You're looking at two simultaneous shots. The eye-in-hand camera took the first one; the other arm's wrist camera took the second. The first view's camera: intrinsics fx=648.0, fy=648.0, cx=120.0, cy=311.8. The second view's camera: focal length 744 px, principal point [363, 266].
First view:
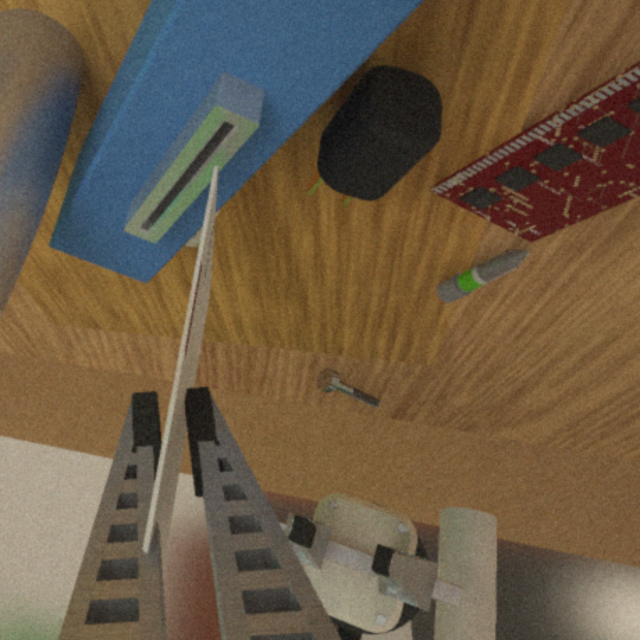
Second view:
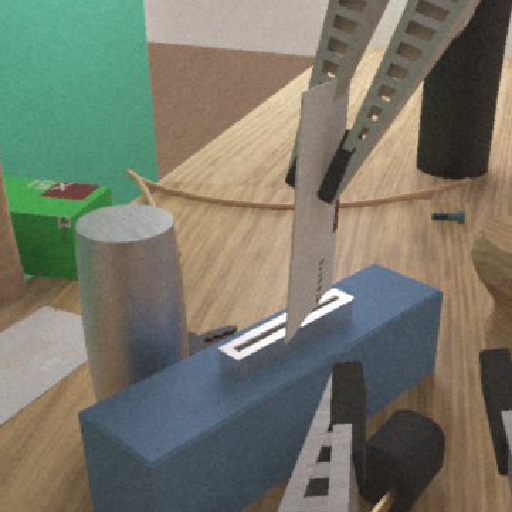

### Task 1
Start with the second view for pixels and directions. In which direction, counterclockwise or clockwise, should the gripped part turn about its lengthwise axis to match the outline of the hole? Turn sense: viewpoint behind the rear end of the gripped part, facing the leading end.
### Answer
clockwise
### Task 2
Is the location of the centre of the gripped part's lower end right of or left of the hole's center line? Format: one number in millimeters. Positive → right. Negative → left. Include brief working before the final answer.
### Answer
Leading end at [310, 312], hole at [290, 321]
Gap along the axis ≈ 9.7 mm
Pushed straight in, it lands at [309, 334]
Its miss has a component of 19.4 px right
Scale that way ≈ 2.59 px/mm
Offset = 19.4 / 2.59 = 7.5 mm
Answer: 7.5
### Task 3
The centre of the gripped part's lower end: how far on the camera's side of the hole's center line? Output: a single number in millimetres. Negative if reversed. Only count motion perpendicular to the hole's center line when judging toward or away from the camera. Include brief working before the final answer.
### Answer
The second view: leading end at [310, 312], hole at [290, 321]
The first view: leading end at [212, 236], hole at [180, 186]
Let g be the gap along the axis, d the offset away from the second view's camera, and s the offset to the right in the second view
s ≈ 7.5 mm
In the second view it looks 3.2 mm out along the axis: 0.86 g + 0.52 d - 0.01 s = 3.2
In the first view it looks 10.9 mm out along the axis: 0.82 g - 0.51 d - 0.27 s = 10.9
Solving: g = 9.7 mm, d = -9.7 mm
Answer: 9.7
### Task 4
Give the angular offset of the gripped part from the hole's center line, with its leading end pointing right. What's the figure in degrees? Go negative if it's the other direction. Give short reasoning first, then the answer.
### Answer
Leading end at [310, 312]
50 mm back along its center line: [320, 185]
If it were straight, that would be at [312, 188]
The difference has a component of 8.5 px right
At about 2.87 px/mm, that's 8.5 / 2.87 = 3.0 mm
Its rear end leans asin(3.0 / 50) = 3° that way, so its leading end points left
Answer: -3
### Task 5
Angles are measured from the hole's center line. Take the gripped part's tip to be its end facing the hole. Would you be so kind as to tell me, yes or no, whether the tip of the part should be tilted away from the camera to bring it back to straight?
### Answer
Yes
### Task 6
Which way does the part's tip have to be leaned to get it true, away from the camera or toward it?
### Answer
Away
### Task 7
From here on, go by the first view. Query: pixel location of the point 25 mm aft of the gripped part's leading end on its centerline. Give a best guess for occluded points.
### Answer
[197, 317]
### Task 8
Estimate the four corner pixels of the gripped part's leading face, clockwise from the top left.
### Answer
[214, 169], [218, 169], [210, 288], [207, 288]
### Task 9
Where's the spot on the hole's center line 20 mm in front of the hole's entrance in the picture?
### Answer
[165, 250]
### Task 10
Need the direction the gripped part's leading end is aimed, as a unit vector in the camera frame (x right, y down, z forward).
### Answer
[0.21, -0.85, 0.48]
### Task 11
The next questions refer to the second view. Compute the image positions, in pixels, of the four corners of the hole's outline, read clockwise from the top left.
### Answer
[234, 348], [335, 295], [339, 297], [239, 350]
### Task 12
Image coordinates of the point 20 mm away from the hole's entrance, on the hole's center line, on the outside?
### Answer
[290, 276]
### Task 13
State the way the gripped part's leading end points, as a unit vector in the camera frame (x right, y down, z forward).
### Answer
[-0.10, 0.92, 0.38]
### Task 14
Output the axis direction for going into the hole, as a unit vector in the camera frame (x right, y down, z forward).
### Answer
[-0.05, 0.89, 0.45]
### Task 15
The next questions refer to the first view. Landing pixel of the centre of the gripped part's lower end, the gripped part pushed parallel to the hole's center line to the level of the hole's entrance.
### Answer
[218, 206]
